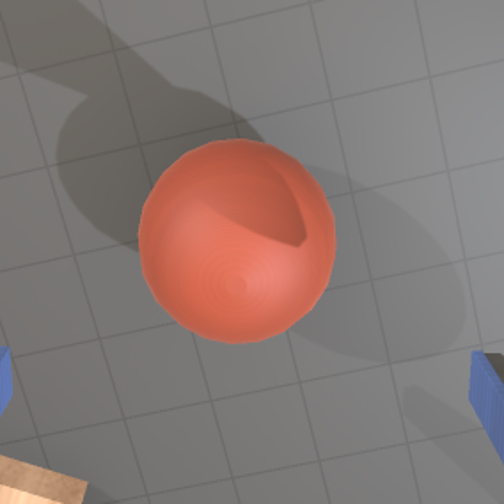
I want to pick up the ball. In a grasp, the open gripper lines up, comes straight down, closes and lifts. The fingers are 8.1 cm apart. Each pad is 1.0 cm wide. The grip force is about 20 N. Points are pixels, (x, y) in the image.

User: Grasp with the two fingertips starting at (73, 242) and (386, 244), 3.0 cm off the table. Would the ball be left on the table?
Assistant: No
